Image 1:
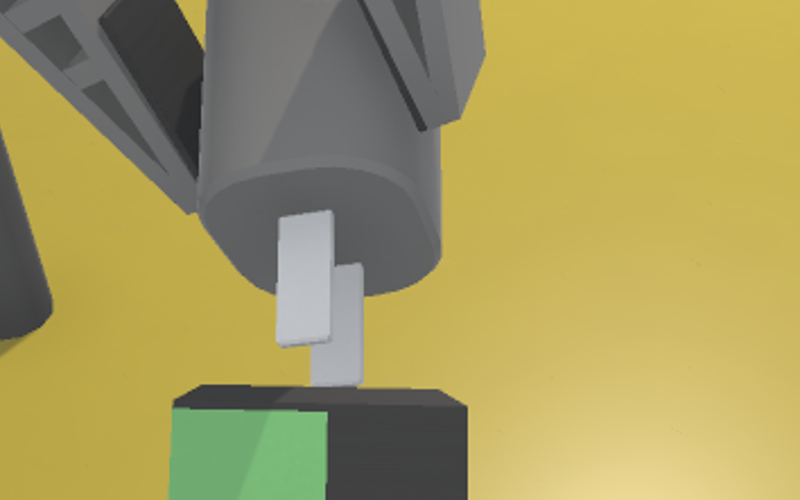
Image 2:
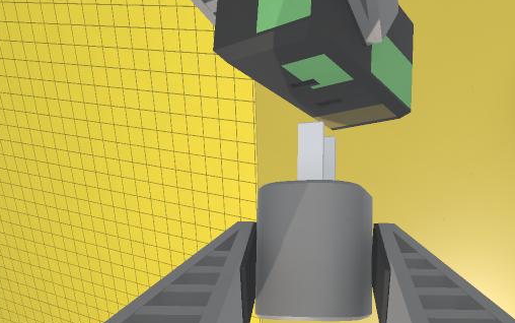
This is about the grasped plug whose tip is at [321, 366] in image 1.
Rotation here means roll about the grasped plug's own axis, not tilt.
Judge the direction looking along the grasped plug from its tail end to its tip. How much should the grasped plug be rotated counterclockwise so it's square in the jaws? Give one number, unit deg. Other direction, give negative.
-15.3
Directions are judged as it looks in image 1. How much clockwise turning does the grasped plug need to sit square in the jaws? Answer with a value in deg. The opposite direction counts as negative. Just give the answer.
-15.3
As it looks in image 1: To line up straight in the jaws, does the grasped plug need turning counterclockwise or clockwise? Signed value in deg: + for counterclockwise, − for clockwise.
+15.3
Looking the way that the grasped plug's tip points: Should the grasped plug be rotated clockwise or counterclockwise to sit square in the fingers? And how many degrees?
clockwise, 15.3 degrees
